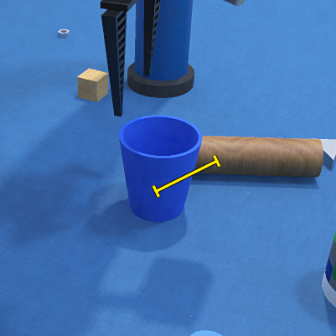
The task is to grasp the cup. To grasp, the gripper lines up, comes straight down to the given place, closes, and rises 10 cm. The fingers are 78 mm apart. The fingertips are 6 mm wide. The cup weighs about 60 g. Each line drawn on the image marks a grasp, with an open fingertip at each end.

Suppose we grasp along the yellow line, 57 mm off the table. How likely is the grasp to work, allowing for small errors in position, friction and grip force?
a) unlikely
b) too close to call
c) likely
a
